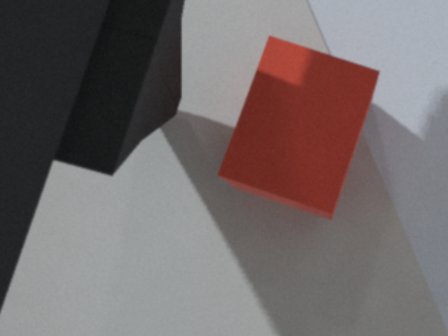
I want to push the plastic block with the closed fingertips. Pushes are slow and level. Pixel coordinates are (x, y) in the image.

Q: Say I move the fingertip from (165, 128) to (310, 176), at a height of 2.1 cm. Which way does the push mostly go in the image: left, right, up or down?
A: right

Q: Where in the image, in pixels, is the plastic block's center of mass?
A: (302, 134)

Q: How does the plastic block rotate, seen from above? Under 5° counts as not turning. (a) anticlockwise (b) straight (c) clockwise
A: a
